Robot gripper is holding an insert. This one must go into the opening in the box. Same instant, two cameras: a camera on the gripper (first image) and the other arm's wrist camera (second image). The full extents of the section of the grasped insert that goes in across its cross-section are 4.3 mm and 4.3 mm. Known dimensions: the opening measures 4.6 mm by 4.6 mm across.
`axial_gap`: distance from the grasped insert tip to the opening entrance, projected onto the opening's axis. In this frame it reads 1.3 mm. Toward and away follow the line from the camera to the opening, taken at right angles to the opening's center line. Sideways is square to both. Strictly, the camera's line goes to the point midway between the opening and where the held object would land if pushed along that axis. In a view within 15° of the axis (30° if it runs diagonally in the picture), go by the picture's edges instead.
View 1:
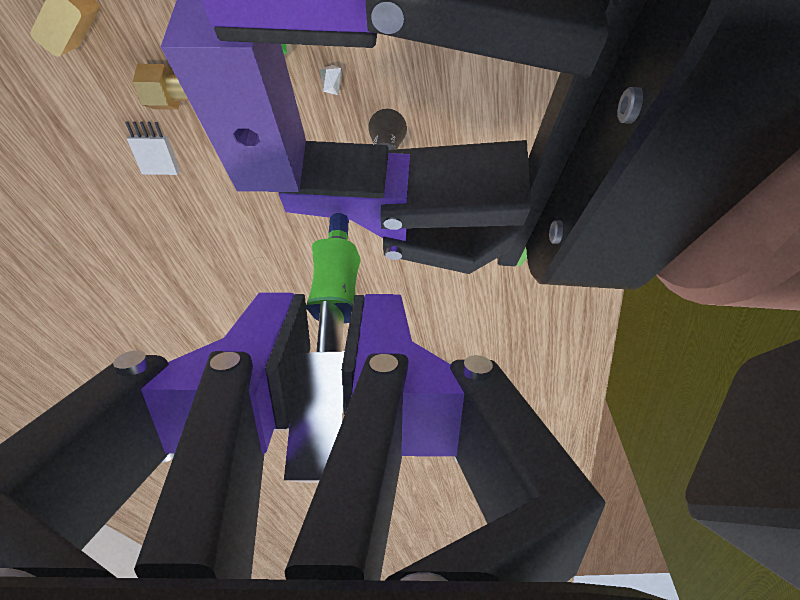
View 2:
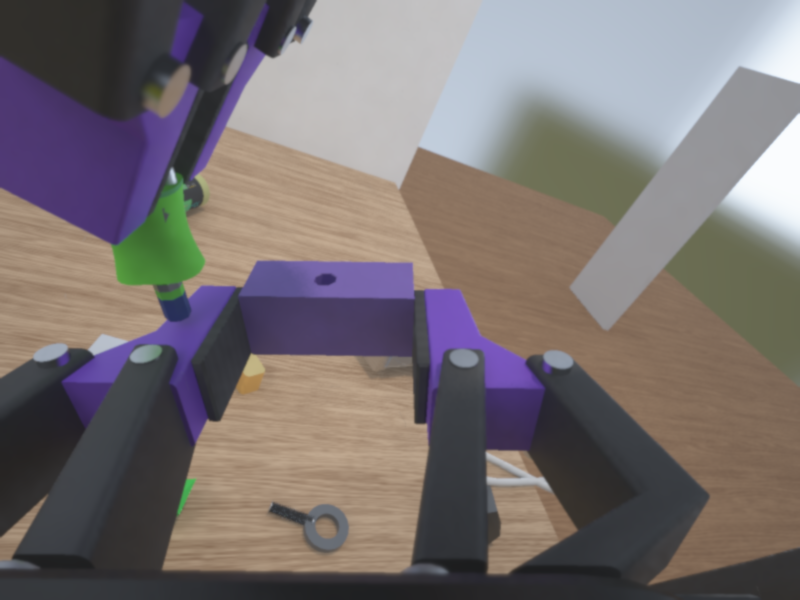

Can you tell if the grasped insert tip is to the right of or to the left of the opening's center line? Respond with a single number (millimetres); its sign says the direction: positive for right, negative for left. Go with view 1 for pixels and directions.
+22
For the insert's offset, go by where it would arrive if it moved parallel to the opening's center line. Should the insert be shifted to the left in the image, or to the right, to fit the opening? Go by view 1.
It should be shifted to the left.
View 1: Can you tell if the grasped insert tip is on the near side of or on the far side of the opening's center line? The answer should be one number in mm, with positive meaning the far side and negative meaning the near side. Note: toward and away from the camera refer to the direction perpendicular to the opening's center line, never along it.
+20
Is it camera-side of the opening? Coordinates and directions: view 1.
No.
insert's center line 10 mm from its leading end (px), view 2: (162, 268)
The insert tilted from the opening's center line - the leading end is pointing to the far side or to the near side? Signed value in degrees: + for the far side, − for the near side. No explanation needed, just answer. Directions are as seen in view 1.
+0.1
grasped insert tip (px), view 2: (178, 315)
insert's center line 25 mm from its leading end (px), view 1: (332, 311)
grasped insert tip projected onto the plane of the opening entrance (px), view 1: (339, 213)
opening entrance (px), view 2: (325, 279)
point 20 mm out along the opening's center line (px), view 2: (316, 189)
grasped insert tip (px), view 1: (339, 218)
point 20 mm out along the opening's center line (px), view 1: (229, 223)
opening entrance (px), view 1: (246, 138)
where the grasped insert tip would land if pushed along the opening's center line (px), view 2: (180, 320)
